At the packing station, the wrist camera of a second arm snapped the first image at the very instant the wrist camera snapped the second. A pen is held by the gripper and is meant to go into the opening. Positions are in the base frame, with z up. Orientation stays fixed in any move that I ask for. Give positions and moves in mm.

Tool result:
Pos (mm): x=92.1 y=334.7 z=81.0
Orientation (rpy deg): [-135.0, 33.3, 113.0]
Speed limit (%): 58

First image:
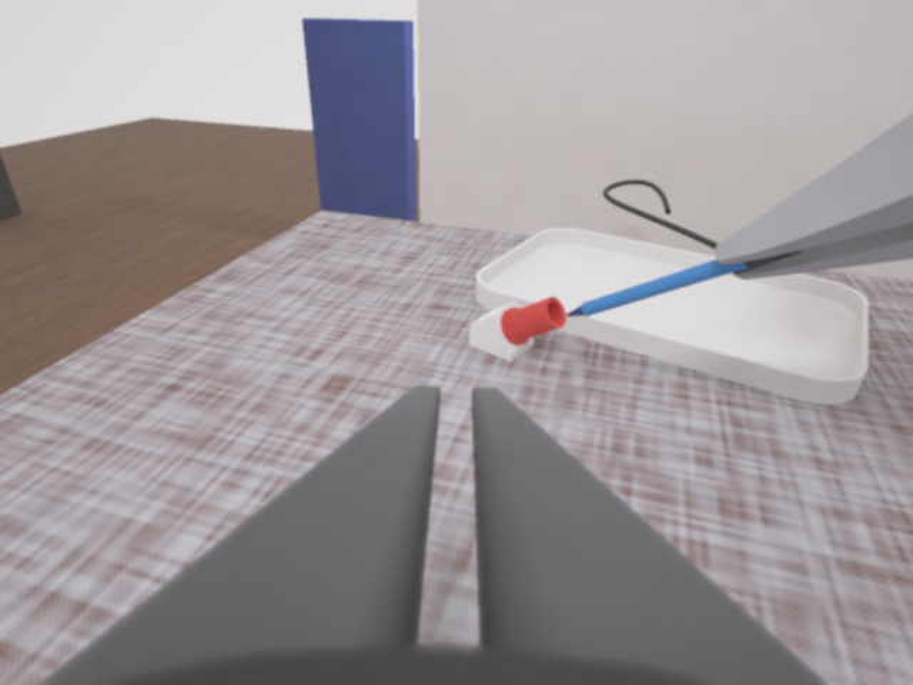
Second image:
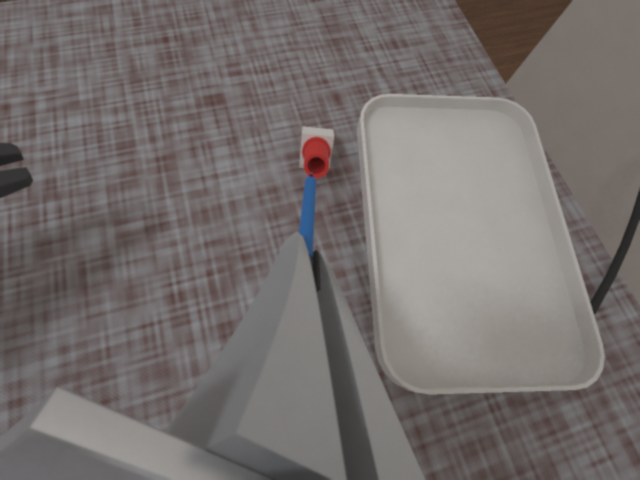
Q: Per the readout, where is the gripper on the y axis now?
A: 334.7 mm
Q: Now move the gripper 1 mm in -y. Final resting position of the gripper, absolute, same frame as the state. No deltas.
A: x=92.1 y=333.7 z=81.0
